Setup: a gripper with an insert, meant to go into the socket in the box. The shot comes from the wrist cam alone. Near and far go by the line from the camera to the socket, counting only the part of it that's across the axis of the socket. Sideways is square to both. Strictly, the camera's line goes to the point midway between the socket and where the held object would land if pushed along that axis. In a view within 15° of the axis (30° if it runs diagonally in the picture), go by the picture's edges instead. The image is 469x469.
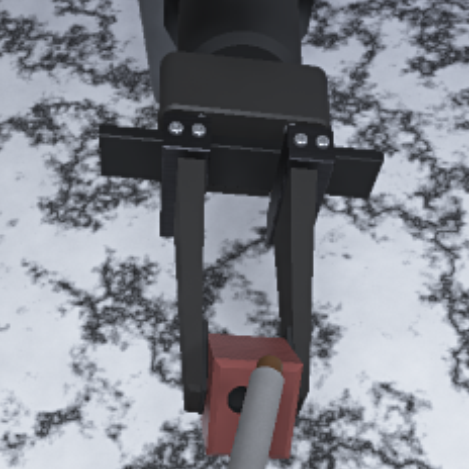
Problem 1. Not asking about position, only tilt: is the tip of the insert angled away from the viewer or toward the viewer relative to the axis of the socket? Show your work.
Tip at (270, 365)
30 mm back along its center line: (252, 442)
If it were straight, that would be at (287, 396)
The difference has a component of 33.5 px away from the viewer
At about 3.68 px/mm, that's 33.5 / 3.68 = 9.1 mm
Its tail end leans asin(9.1 / 30) = 18° that way, so its tip points toward the viewer
So: toward
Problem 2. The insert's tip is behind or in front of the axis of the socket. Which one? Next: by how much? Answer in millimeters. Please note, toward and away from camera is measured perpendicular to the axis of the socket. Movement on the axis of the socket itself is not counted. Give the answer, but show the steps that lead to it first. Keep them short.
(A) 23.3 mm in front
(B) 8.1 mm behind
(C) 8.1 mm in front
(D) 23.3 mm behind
Tip at (270, 365), socket at (241, 399)
Gap along the axis ≈ 7.2 mm
Pushed straight in, it lands at (266, 358)
Its miss has a component of 26.2 px toward the viewer
Scale that way ≈ 3.22 px/mm
Offset = 26.2 / 3.22 = 8.1 mm
So: C
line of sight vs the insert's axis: 42 degrees
